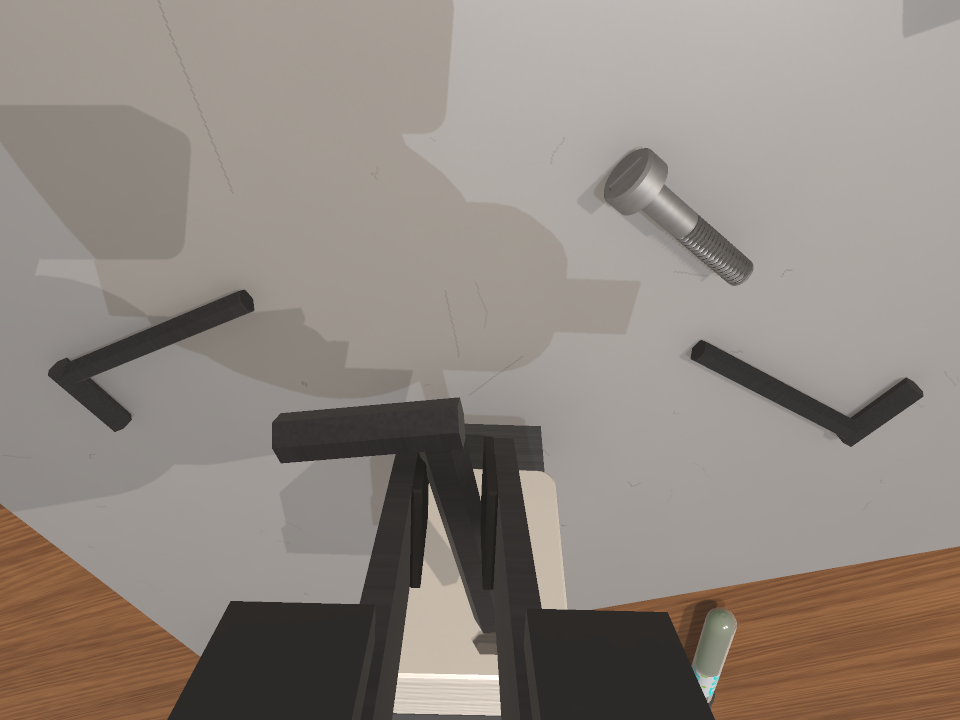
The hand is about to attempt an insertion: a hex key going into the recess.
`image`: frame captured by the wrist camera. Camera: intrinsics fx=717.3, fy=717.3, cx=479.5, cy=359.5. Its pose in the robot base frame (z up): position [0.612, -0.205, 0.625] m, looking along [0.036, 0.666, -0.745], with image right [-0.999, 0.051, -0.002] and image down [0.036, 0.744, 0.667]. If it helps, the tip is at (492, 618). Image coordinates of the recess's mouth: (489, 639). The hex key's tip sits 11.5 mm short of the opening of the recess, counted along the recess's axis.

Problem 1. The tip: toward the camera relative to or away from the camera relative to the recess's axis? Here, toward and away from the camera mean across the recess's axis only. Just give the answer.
toward
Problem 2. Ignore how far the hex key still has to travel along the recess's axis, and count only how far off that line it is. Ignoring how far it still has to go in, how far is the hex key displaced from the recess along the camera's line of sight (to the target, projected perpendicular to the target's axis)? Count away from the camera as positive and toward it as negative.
-1.2 mm
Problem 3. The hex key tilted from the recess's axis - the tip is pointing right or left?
right
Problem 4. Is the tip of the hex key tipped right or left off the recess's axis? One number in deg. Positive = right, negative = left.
+10
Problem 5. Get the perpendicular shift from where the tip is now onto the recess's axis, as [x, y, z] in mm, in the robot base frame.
[0.0, 0.0, -1.2]
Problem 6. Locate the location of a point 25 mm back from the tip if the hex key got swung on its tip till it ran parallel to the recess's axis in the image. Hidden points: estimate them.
(499, 551)
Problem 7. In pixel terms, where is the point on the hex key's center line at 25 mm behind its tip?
(475, 561)
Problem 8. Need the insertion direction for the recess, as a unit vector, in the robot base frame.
[0.10, 1.00, 0.00]
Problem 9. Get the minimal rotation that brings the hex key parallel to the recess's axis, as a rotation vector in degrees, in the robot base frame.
[5, 0, -10]
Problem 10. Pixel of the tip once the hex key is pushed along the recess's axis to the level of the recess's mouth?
(489, 644)
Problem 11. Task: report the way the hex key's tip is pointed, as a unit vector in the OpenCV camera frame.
[0.13, 0.68, 0.72]
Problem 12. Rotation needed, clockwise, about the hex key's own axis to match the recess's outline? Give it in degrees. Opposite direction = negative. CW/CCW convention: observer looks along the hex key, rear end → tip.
0
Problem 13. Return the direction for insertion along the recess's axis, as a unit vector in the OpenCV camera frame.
[-0.05, 0.74, 0.67]
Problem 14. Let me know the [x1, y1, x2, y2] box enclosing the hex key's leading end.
[477, 605, 506, 631]
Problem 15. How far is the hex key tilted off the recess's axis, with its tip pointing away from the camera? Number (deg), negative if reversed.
+6
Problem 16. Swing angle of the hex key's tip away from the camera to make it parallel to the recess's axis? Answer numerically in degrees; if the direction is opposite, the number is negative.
-6
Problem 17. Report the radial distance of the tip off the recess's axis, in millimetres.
1.2
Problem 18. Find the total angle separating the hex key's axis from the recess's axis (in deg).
11
